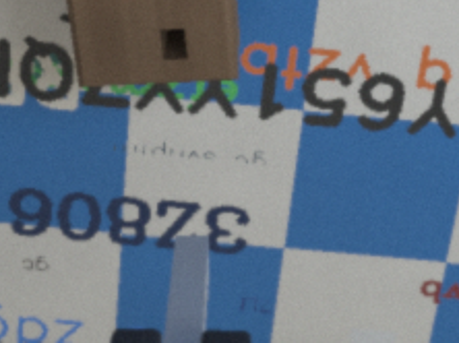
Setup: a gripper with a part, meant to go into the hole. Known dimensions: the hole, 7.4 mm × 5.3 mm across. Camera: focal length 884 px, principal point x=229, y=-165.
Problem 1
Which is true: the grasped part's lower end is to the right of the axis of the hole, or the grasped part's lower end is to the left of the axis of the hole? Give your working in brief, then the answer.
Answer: Tip at x=192, y=255, hole at x=173, y=45
Gap along the axis ≈ 55.3 mm
Pushed straight in, it lands at x=208, y=56
Its miss has a component of 35.7 px to the right
Scale that way ≈ 4.67 px/mm
Offset = 35.7 / 4.67 = 7.6 mm
Final answer: right

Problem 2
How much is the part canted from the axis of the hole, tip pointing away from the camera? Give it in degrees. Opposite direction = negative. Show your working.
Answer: Tip at x=192, y=255
10 mm back along its center line: x=188, y=305
If it were straight, that would be at x=188, y=308
The difference has a component of 2.4 px nearer to the camera
At about 5.38 px/mm, that's 2.4 / 5.38 = 0.4 mm
Its tail end leans asin(0.4 / 10) = 2° that way, so its tip points further from the camera
Final answer: +2

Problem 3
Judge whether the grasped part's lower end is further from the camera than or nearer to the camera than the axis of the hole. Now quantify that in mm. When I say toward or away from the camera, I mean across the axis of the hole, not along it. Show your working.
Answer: Tip at x=192, y=255, hole at x=173, y=45
Gap along the axis ≈ 55.3 mm
Pushed straight in, it lands at x=208, y=56
Its miss has a component of 7.5 px further from the camera
Scale that way ≈ 4.06 px/mm
Offset = 7.5 / 4.06 = 1.8 mm
Final answer: 1.8 mm further

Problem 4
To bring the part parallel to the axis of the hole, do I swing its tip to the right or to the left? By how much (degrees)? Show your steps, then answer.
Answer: Tip at x=192, y=255
10 mm back along its center line: x=188, y=305
If it were straight, that would be at x=188, y=308
The difference has a component of 0.6 px to the left
At about 6.93 px/mm, that's 0.6 / 6.93 = 0.1 mm
Its tail end leans asin(0.1 / 10) = 1° that way, so its tip points to the right
Final answer: 1° left

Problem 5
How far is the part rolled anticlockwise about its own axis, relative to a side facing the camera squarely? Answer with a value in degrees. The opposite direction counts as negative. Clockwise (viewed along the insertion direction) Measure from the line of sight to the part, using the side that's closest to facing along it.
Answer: +5
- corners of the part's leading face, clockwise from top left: x=175, y=235, x=208, y=235, x=208, y=274, x=176, y=273
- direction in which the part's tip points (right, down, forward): [0.02, -0.28, 0.96]
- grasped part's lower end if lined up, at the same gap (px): x=144, y=240
